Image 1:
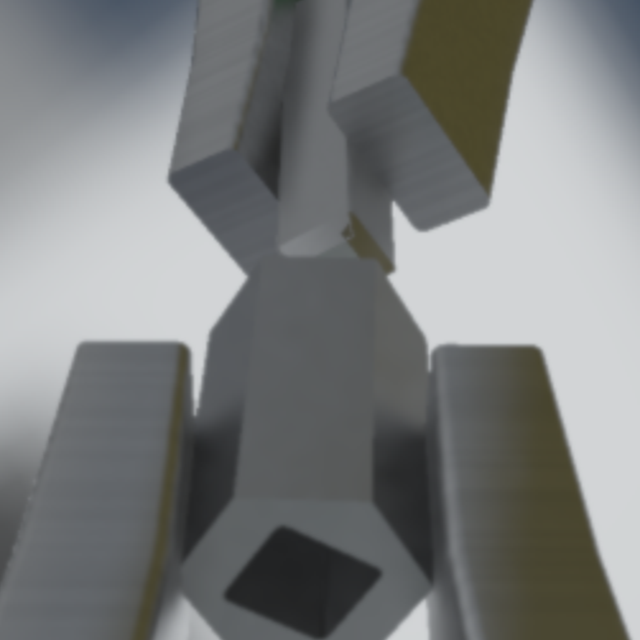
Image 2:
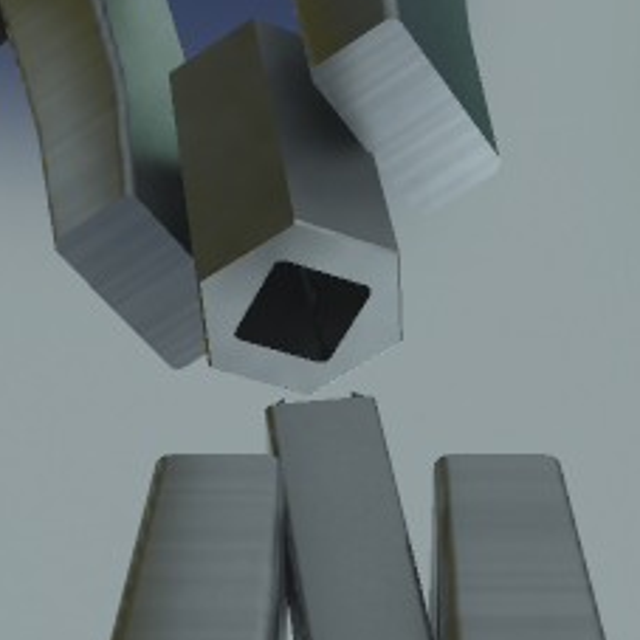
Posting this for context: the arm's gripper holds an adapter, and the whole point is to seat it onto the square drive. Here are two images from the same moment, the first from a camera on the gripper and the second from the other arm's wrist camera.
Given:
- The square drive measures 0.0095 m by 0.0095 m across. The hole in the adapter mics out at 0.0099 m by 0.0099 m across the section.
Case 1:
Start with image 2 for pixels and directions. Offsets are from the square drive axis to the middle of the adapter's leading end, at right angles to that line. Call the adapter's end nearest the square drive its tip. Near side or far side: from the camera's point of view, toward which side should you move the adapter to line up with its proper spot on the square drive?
Far side

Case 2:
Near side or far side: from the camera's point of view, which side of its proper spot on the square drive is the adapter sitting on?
Near side

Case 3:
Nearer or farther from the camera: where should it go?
farther

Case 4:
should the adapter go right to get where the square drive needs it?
no

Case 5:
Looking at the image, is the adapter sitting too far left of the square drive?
No

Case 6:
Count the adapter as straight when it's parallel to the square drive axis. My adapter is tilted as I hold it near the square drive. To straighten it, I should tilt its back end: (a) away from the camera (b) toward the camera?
a

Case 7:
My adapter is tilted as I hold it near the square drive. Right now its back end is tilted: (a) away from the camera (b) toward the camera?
b

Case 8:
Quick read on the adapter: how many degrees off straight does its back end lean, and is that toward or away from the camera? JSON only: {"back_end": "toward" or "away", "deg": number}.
{"back_end": "toward", "deg": 4}
